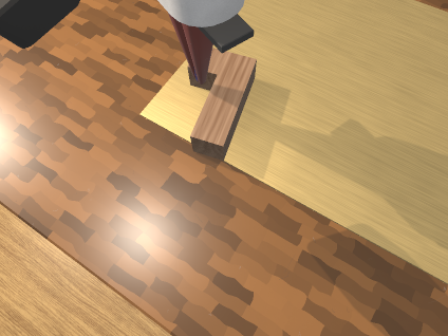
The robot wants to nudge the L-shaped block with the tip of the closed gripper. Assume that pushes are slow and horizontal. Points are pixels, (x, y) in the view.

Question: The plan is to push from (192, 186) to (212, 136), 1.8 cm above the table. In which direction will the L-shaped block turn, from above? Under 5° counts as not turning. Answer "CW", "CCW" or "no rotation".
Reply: no rotation
